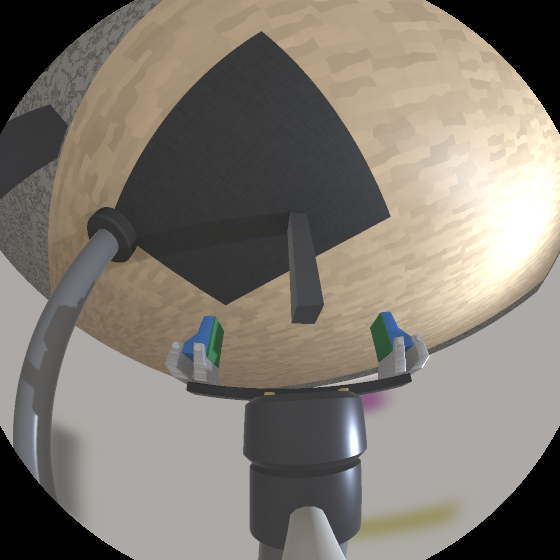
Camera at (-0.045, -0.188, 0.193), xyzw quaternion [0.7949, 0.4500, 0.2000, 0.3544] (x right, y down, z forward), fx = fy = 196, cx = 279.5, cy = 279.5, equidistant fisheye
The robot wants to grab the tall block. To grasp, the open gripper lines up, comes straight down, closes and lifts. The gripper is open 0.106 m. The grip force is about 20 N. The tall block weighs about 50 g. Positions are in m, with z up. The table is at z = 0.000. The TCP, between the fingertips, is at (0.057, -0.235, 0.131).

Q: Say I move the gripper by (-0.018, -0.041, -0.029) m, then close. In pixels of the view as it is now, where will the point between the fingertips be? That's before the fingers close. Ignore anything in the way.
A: (238, 293)

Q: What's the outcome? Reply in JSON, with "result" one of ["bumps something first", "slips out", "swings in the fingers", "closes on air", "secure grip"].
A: {"result": "bumps something first"}
